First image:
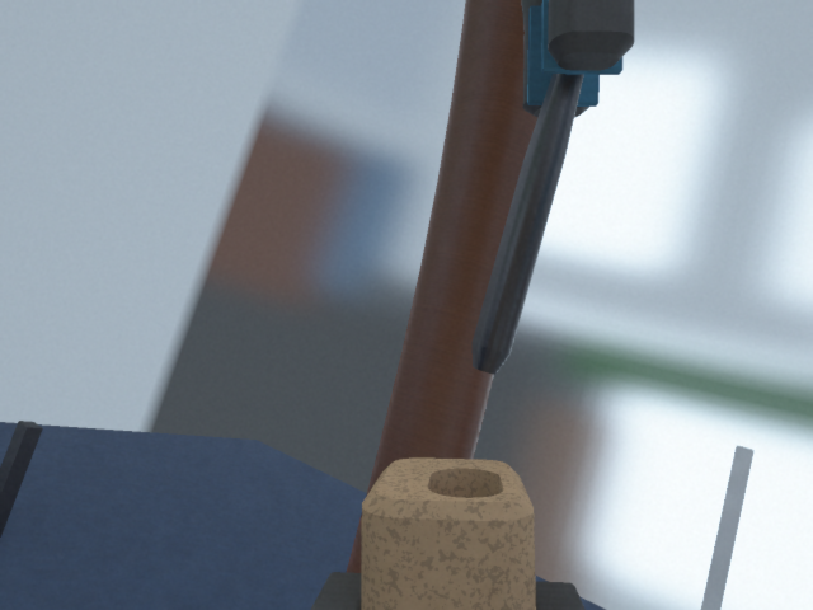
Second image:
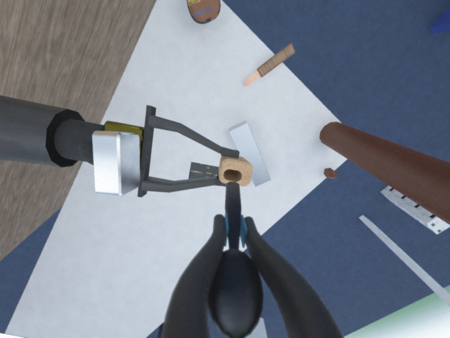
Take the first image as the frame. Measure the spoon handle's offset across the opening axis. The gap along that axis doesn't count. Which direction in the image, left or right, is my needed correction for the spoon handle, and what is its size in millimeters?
Left, 3.4 mm
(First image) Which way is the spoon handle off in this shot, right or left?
It's off to the right.
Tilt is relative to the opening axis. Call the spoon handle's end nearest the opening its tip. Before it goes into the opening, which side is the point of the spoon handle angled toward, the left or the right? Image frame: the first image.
It's angled toward the left.
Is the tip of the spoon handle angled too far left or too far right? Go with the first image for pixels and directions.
Too far left
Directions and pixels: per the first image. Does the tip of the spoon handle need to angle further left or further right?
Further right
